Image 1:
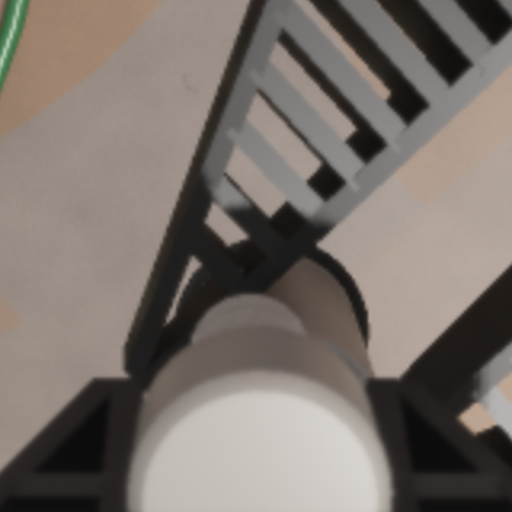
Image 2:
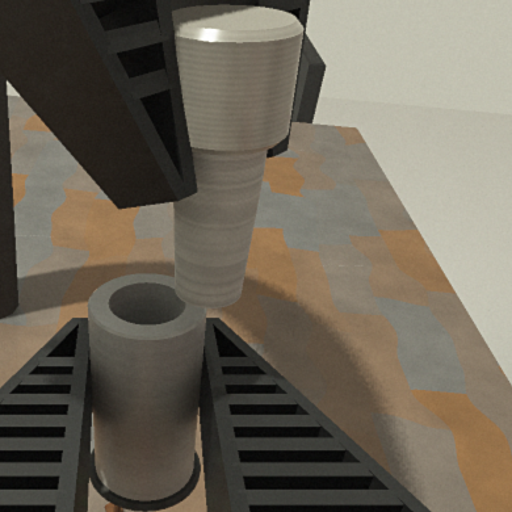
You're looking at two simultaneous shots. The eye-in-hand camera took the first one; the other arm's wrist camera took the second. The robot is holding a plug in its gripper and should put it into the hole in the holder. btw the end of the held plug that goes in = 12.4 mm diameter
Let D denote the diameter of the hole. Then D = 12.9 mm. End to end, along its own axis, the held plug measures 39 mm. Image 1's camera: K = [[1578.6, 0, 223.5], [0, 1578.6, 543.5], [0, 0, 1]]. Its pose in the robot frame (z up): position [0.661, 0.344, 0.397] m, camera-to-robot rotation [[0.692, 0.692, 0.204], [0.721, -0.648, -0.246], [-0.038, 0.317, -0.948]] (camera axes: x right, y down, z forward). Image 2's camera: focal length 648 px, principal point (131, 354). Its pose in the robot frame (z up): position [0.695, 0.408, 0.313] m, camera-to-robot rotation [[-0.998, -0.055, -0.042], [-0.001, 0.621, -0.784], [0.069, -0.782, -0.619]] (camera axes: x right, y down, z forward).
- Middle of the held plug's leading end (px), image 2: (208, 290)
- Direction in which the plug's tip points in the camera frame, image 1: [0.00, -0.37, 0.93]
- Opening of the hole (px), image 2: (147, 302)
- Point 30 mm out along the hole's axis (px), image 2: (150, 121)
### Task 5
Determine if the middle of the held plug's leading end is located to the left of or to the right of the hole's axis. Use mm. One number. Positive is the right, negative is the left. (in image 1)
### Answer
-2.3
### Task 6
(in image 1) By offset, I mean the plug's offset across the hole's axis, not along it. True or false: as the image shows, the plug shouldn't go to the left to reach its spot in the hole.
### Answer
True
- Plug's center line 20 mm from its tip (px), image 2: (218, 166)
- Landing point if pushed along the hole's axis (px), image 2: (205, 317)
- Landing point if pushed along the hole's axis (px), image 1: (248, 337)
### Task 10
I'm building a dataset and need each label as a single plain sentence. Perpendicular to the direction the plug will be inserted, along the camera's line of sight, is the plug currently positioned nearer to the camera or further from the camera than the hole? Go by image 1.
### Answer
It is positioned nearer to the camera.
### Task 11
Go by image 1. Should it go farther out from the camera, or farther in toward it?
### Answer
Farther out from the camera, 10.1 mm.
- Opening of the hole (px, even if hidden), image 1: (283, 439)
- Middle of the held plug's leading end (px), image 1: (249, 351)
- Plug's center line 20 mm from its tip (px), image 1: (254, 419)
